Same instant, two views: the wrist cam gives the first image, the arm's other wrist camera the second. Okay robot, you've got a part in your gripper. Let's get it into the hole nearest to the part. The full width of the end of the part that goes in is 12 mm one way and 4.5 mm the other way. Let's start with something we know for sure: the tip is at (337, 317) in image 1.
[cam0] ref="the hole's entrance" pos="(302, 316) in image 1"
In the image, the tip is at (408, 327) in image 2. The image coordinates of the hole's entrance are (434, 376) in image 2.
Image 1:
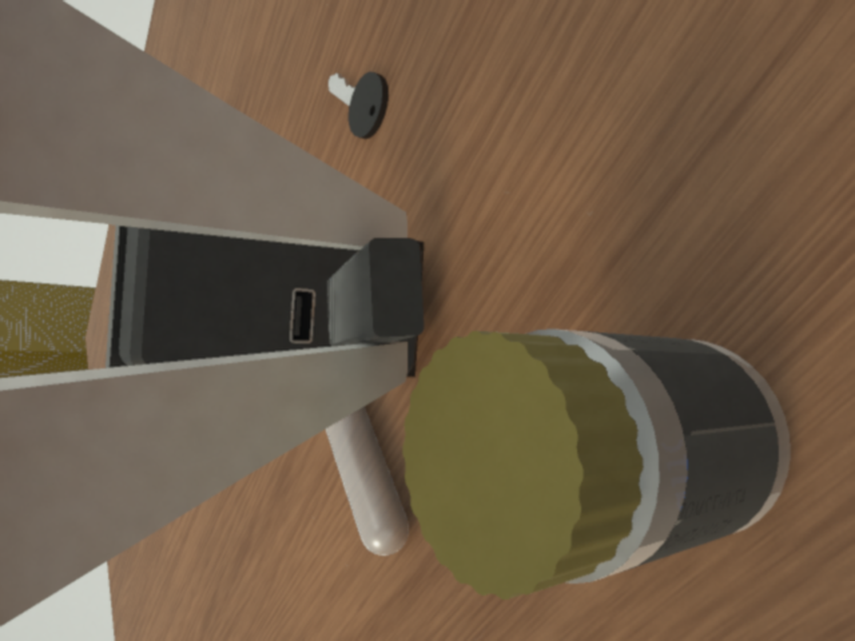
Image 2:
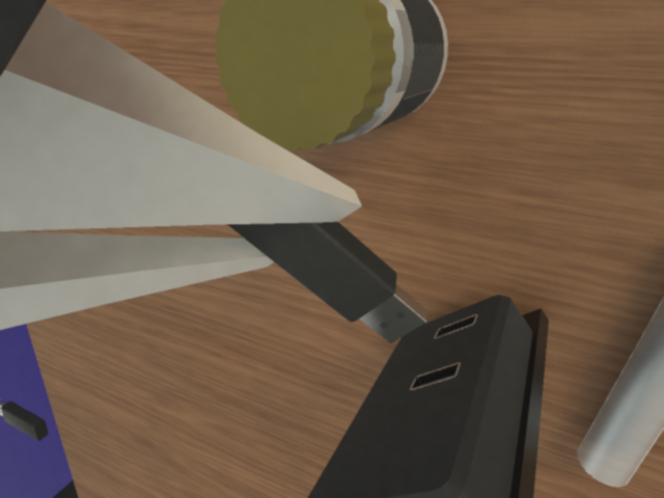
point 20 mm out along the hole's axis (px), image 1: (341, 318)
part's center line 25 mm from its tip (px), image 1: (360, 305)
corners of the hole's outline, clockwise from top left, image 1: (294, 290), (313, 291), (310, 341), (291, 340)
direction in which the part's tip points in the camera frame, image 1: [-0.32, 0.09, 0.94]
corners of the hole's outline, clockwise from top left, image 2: (416, 377), (459, 363), (454, 375), (411, 389)
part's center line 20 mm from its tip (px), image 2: (350, 278)
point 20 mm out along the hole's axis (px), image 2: (390, 309)
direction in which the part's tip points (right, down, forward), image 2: [0.73, 0.62, 0.28]
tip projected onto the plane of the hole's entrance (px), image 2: (437, 370)
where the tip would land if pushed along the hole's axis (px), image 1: (312, 316)

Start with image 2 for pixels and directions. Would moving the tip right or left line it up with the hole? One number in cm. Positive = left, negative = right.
+0.14

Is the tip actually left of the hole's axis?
no

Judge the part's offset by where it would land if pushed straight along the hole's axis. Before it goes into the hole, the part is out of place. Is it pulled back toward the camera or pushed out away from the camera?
Pushed out

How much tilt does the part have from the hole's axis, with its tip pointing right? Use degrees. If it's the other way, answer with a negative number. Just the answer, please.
+15

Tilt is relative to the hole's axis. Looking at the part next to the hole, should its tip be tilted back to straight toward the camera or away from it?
Its tip should be tilted back toward the camera.

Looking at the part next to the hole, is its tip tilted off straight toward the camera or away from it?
Its tip is tilted off away from the camera.

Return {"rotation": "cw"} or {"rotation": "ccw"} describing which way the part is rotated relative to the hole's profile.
{"rotation": "ccw"}

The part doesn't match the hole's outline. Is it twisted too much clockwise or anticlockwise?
anticlockwise
